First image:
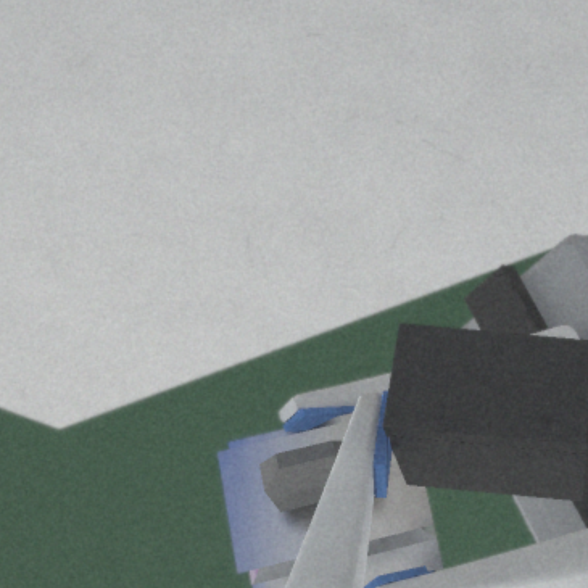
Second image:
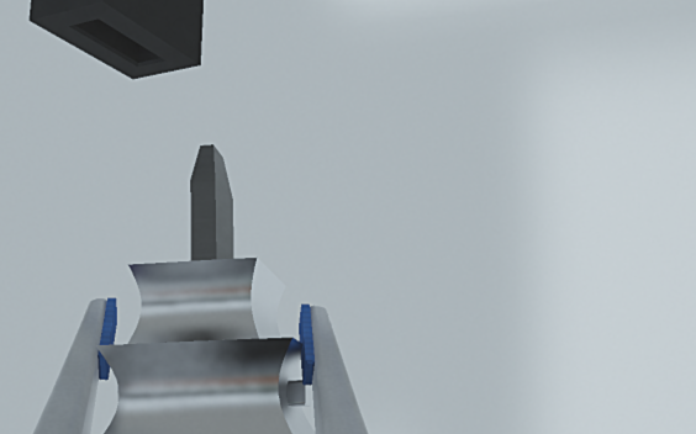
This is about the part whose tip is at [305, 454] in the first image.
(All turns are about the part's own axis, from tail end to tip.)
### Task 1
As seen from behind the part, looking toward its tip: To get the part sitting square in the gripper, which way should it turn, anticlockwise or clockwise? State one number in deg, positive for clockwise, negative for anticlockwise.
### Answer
12.7
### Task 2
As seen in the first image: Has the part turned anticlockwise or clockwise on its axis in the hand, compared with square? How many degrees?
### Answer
Clockwise, 12.7°
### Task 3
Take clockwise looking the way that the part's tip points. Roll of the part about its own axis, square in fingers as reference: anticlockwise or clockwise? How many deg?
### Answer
Anticlockwise, 12.7°
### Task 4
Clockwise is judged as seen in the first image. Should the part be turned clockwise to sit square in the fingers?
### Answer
No
